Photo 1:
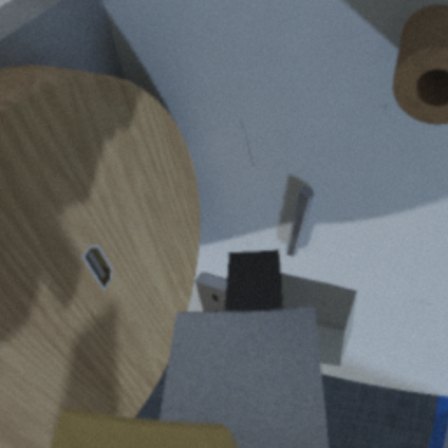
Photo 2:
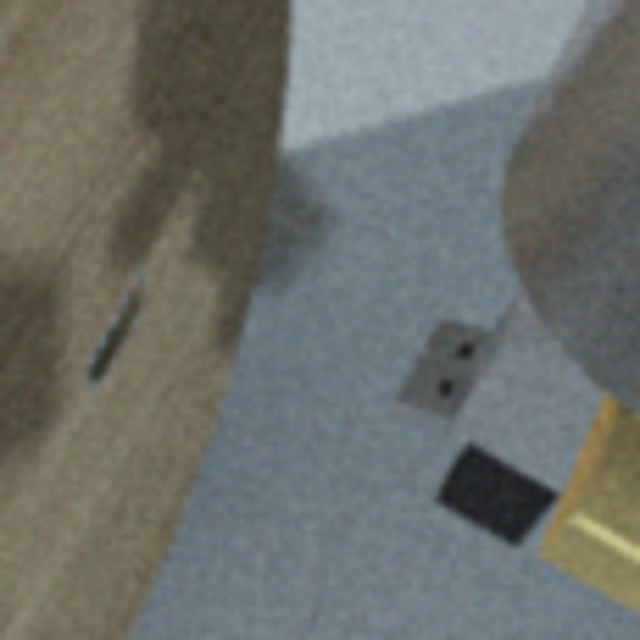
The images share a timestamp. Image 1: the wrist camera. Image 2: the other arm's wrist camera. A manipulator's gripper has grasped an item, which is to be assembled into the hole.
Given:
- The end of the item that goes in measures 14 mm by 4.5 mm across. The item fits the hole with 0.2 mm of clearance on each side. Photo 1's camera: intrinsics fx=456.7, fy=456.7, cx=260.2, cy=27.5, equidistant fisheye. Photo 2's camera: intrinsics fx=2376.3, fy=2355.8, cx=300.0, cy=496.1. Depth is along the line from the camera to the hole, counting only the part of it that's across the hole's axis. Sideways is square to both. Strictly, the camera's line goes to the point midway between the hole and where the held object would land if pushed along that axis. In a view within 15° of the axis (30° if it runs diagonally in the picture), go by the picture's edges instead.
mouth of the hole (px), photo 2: (116, 334)
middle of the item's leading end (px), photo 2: (416, 372)
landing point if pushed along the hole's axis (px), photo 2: (139, 294)
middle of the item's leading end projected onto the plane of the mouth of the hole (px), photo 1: (90, 251)
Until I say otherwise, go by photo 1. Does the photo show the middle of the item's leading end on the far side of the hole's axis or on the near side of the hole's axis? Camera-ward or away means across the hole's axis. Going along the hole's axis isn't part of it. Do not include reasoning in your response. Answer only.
near side
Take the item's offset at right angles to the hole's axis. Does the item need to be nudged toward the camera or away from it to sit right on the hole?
Away from it
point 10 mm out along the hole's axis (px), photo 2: (201, 359)
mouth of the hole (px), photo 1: (99, 265)
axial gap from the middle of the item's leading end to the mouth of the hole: 32 mm
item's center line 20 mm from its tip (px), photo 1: (291, 317)
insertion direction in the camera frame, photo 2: [-0.93, -0.28, 0.23]
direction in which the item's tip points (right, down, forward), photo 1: [-0.93, -0.08, 0.36]
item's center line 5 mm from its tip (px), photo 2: (460, 385)
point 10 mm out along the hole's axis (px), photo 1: (130, 278)
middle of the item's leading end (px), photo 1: (203, 292)
